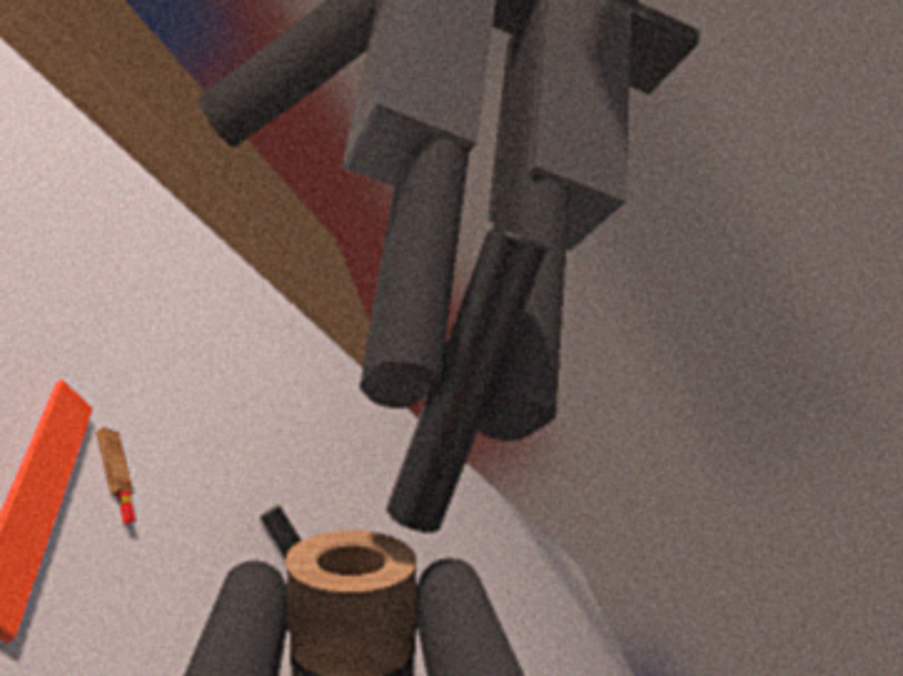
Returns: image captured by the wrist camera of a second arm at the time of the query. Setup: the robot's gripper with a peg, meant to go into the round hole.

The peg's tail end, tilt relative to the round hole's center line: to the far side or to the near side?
far side
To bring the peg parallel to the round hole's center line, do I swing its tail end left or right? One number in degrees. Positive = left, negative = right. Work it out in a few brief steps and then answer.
Tip at [411, 521]
50 mm back along its center line: [501, 283]
If it were straight, that would be at [414, 270]
The difference has a component of 89.8 px right
At about 5.43 px/mm, that's 89.8 / 5.43 = 16.5 mm
Its tail end leans asin(16.5 / 50) = 19° that way, so its tip points left
Answer: 19
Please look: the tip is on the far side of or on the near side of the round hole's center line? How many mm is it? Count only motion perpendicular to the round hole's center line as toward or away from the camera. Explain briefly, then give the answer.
Tip at [411, 521], round hole at [351, 558]
Gap along the axis ≈ 4.2 mm
Pushed straight in, it lands at [411, 541]
Its miss has a component of 17.6 px to the far side
Scale that way ≈ 2.31 px/mm
Offset = 17.6 / 2.31 = 7.6 mm
Answer: far side, 7.6 mm
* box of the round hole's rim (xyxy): [317, 542, 385, 574]
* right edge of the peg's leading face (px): [435, 529]
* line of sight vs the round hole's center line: 63°
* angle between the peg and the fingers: 36°
